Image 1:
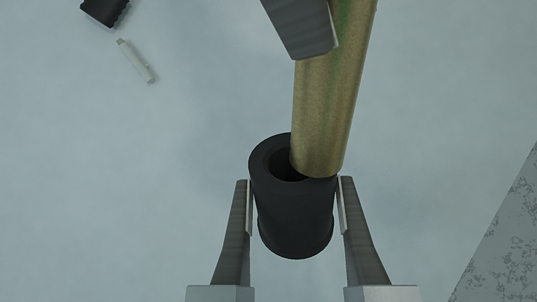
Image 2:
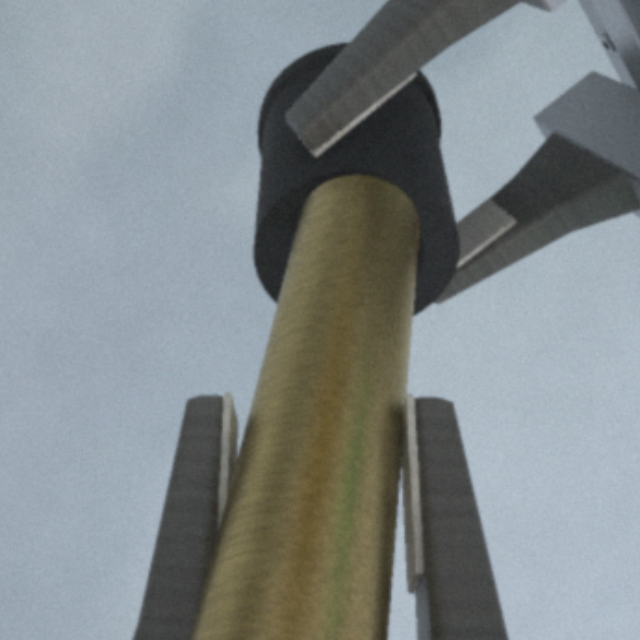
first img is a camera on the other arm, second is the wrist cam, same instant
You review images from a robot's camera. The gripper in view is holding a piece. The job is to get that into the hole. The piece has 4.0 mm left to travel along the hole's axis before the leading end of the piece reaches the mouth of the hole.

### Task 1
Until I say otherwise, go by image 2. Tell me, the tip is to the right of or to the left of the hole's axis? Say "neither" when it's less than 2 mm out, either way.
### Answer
neither

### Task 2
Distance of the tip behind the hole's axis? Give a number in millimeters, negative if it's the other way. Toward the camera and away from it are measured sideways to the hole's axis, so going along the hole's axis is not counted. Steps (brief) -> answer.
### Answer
Image 2: tip at [359, 219], hole at [355, 256]
Image 1: tip at [315, 163], hole at [292, 159]
Let g be the gap along the axis, d the offset away from image 2's camera, and s the offset to the right in image 2
s ≈ 1.3 mm
In image 2 it looks -6.8 mm out along the axis: 0.61 g + 0.79 d = -6.8
In image 1 it looks 9.5 mm across the axis (right is positive): -0.87 d - 0.49 s = 9.5
Solving: g = 3.9 mm, d = -11.7 mm
So: -11.7

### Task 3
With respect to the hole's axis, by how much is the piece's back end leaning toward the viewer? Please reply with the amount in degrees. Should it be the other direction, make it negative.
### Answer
2

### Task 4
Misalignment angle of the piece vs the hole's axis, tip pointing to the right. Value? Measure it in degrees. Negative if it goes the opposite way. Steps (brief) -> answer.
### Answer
Tip at [359, 219]
50 mm back along its center line: [327, 415]
If it were straight, that would be at [373, 422]
The difference has a component of 45.7 px to the left
At about 7.05 px/mm, that's 45.7 / 7.05 = 6.5 mm
Its back end leans asin(6.5 / 50) = 7° that way, so its tip points to the right
So: 7
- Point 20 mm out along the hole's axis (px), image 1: [290, 124]
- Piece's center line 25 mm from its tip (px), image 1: [322, 110]
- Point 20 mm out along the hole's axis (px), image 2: [358, 324]
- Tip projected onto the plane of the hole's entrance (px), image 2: [359, 207]
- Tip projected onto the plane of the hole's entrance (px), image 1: [315, 170]
